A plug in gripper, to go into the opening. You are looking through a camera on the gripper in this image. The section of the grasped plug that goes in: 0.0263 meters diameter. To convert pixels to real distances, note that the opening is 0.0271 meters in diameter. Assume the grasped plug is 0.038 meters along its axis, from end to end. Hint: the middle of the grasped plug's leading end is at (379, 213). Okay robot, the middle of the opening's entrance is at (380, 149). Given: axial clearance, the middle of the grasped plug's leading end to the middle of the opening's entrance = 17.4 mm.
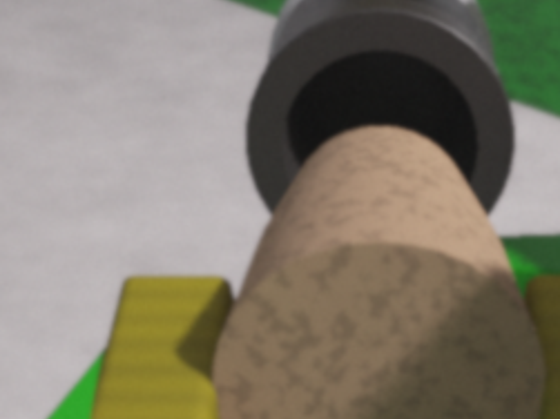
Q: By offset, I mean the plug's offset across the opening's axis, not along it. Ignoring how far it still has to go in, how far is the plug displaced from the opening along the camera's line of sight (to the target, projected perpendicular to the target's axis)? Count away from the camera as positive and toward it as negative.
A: +2 mm
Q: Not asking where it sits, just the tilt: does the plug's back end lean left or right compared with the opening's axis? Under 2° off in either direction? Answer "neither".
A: neither
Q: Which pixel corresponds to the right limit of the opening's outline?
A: (477, 151)
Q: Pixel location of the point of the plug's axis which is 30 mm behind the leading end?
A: (379, 344)
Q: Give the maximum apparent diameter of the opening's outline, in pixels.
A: 196 px
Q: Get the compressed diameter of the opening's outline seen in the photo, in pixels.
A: 188 px
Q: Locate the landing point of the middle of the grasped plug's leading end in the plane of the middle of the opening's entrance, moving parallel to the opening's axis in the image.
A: (379, 163)
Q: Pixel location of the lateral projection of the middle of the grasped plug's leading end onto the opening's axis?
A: (379, 198)
